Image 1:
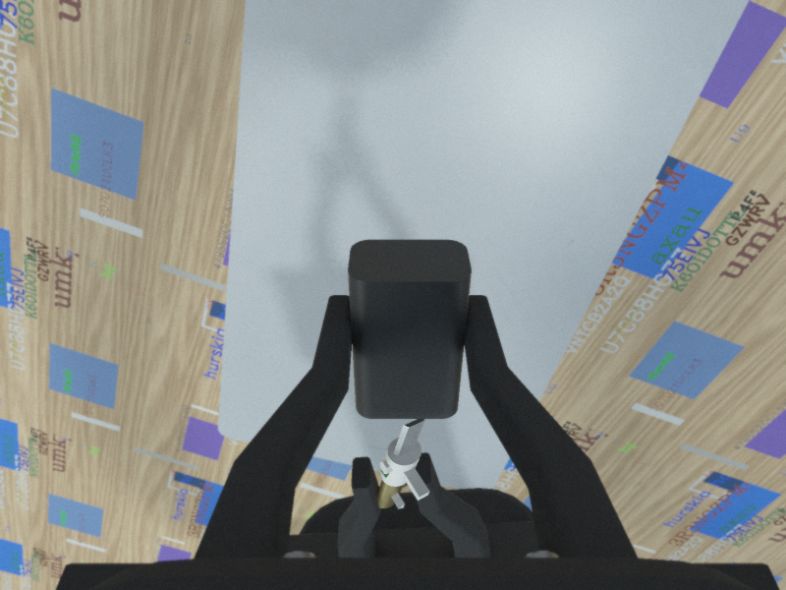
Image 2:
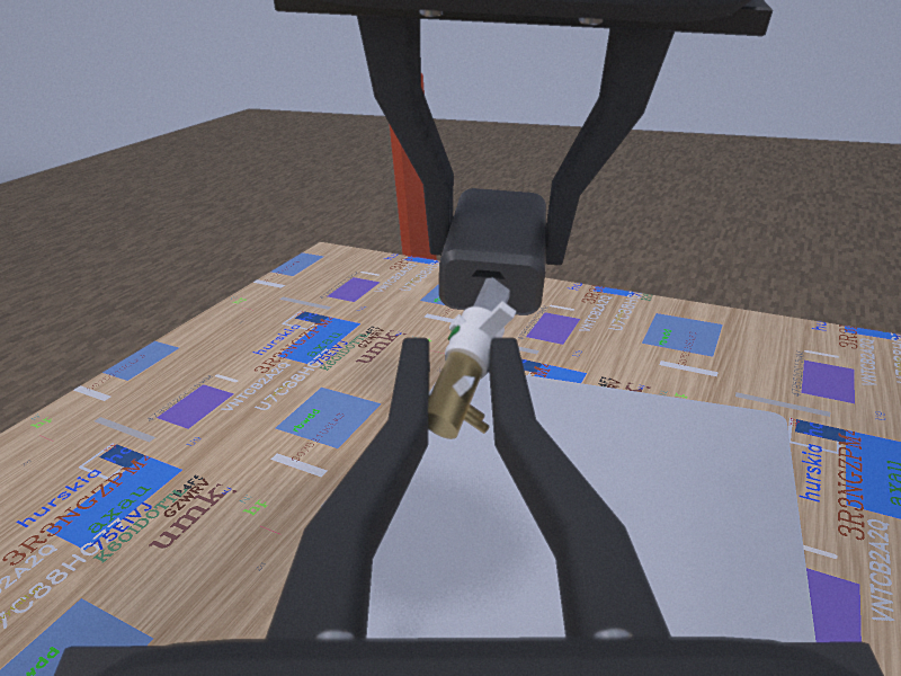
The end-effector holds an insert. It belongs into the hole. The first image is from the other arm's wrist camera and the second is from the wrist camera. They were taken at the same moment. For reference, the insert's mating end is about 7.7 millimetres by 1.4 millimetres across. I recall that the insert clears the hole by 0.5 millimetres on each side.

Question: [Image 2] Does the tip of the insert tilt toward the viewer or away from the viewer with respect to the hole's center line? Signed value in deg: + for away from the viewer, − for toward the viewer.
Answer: -9
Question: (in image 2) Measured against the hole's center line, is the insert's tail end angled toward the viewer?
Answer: No
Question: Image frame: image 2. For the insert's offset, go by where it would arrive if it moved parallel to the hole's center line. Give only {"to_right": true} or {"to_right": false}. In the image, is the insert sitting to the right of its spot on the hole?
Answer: {"to_right": true}
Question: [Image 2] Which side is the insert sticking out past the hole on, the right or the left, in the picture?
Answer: right
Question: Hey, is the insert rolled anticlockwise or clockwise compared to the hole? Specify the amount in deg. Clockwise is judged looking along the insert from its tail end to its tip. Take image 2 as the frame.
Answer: Clockwise, 33 degrees
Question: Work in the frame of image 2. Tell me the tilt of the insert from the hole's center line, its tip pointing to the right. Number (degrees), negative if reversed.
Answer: 10
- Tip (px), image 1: (415, 422)
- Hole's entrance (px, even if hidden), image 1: (403, 408)
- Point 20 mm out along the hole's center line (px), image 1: (403, 453)
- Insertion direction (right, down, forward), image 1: [0.00, -0.81, -0.59]
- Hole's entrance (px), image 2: (488, 274)
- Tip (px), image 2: (499, 285)
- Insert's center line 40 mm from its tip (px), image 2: (453, 392)
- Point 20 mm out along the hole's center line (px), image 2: (481, 313)
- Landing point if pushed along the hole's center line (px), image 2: (501, 275)
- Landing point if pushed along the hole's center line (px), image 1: (416, 408)
